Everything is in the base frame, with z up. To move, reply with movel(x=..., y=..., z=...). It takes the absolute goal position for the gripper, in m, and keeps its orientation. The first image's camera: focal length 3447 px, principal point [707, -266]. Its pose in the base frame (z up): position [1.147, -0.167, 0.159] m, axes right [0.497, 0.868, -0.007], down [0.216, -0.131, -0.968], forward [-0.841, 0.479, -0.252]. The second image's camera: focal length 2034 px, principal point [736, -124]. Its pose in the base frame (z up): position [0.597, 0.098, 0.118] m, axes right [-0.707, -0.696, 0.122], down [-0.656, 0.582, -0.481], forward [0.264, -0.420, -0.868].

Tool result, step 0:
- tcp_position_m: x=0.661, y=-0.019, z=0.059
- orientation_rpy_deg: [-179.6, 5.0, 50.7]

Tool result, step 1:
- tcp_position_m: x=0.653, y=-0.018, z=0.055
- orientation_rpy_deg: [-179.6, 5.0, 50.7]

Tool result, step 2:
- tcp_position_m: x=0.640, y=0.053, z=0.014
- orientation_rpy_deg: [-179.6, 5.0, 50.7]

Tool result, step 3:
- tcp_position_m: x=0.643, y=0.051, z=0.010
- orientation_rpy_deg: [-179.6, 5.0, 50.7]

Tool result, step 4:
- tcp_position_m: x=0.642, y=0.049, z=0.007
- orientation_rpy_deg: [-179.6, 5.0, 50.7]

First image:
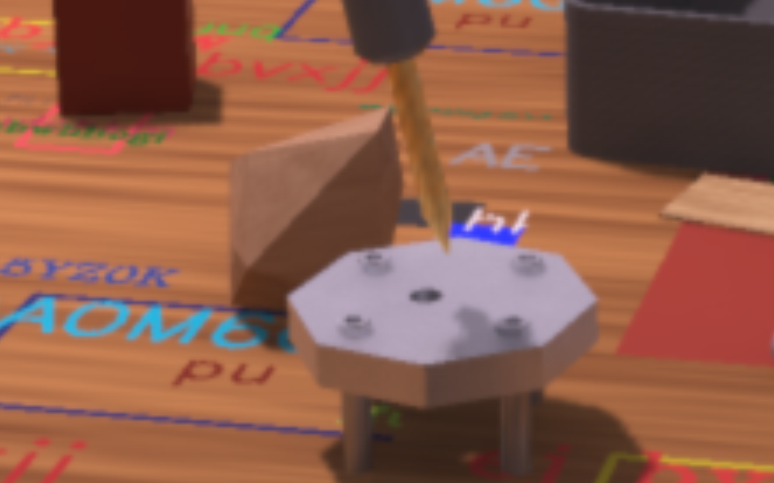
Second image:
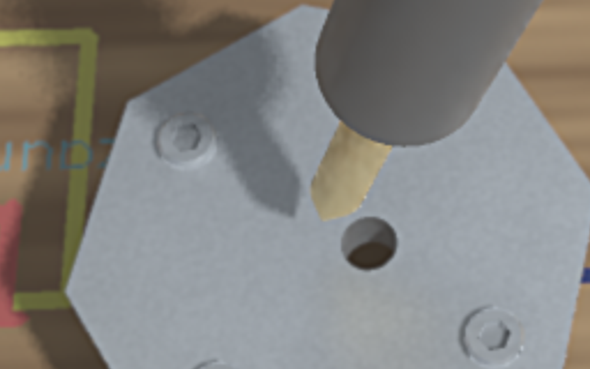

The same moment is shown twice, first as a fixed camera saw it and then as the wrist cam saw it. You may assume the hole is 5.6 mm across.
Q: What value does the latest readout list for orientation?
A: [-179.6, 5.0, 50.7]
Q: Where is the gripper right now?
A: x=0.642, y=0.049, z=0.007
